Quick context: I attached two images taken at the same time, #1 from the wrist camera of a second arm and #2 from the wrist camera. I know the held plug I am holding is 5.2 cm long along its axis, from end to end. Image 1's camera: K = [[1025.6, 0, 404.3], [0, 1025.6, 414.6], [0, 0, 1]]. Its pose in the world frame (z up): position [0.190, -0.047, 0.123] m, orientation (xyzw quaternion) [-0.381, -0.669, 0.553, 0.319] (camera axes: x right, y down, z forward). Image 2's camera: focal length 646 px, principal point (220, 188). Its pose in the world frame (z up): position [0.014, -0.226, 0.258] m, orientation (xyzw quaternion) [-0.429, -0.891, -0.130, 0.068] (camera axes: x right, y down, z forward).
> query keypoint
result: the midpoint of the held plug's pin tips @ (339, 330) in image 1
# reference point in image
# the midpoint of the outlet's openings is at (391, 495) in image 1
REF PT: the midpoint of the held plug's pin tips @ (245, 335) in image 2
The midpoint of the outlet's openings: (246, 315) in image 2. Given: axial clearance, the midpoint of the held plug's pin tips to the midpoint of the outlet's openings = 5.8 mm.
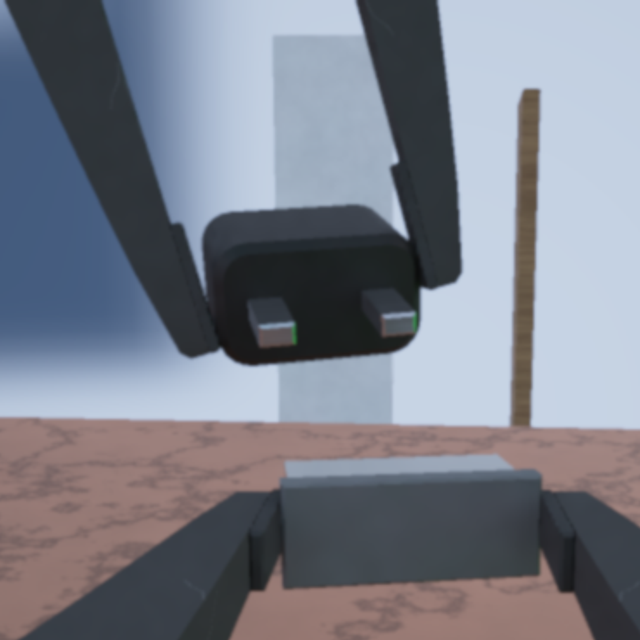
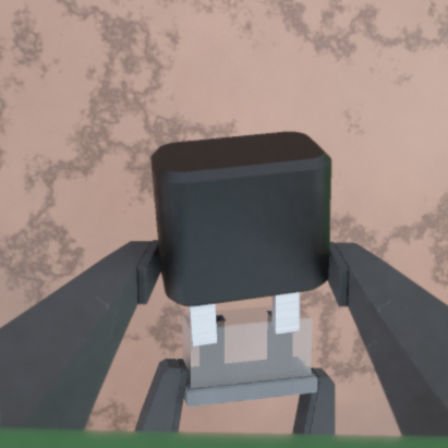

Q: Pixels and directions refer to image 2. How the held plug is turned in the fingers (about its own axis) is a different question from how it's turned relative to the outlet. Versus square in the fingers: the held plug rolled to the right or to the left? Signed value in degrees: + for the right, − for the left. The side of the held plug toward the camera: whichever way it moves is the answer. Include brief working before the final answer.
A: Across its tip, its midline runs from (191, 343) to (297, 327)
Square in the fingers, that would run from (191, 336) to (299, 334)
So it's rolled about 12° to the right
Answer: 12
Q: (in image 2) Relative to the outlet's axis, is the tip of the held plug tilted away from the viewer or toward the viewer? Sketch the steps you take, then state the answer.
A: If it were straight, the held plug would be seen about 68° from end-on
It's seen about 55° from end-on
Its rear end leans 68 - 55 = 13° toward the viewer, so its tip points away from the viewer
Answer: away
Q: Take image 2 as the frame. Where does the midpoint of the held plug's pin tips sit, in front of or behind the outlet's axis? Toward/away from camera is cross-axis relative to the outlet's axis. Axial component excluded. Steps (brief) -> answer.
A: Image 2: tip at (245, 335), outlet at (246, 315)
Image 1: tip at (339, 330), outlet at (391, 495)
Let g be the gap along the axis, d the offset away from image 2's camera, and s the offset to the right in image 2
s ≈ -0.4 mm
In image 2 it looks -5.1 mm out along the axis: 0.94 g + 0.35 d = -5.1
In image 1 it looks 29.8 mm out along the axis: 0.28 g - 0.93 d - 0.24 s = 29.8
Solving: g = 5.8 mm, d = -30.2 mm
Answer: in front
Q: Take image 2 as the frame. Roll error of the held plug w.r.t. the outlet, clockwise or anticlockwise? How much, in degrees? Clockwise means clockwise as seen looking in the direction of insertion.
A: 3 degrees clockwise
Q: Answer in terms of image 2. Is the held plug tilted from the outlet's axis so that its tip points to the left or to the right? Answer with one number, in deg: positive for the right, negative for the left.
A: 2
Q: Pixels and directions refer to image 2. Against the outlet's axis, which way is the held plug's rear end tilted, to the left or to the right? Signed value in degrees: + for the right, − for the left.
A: -2
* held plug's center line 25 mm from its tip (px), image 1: (315, 293)
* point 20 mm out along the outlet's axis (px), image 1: (377, 470)
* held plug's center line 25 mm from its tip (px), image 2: (242, 251)
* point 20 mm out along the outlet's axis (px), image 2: (246, 253)
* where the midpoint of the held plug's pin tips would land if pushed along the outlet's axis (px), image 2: (245, 356)
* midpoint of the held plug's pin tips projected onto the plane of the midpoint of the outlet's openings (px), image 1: (342, 333)
